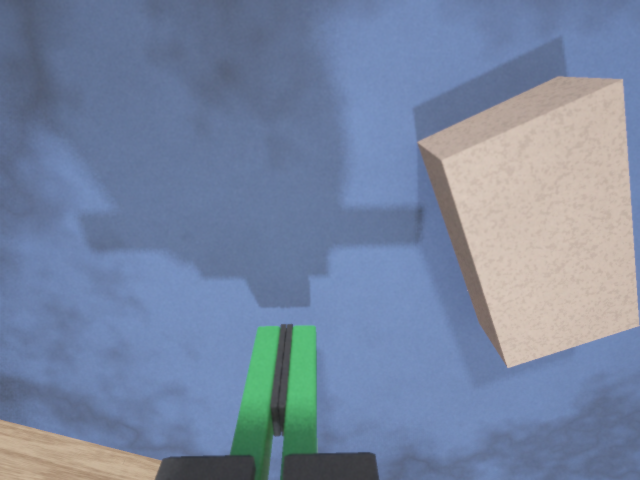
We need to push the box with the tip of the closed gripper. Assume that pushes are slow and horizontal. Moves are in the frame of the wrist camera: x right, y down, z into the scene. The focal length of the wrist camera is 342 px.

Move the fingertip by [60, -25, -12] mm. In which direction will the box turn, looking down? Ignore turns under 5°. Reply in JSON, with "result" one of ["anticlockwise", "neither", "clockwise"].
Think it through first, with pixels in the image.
The push goes from [287, 337] to [503, 256].
In the image, it goes mostly right.
The center of mass is at [530, 235]. Projected to the push's height, it's at [539, 242].
The push's line passes through the center of mass.
Pushing right, through the center of mass, slides it with almost no turn.
Answer: {"result": "neither"}

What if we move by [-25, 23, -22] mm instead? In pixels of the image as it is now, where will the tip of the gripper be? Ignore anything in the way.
[177, 458]

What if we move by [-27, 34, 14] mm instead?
[215, 423]

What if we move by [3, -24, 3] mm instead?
[298, 259]
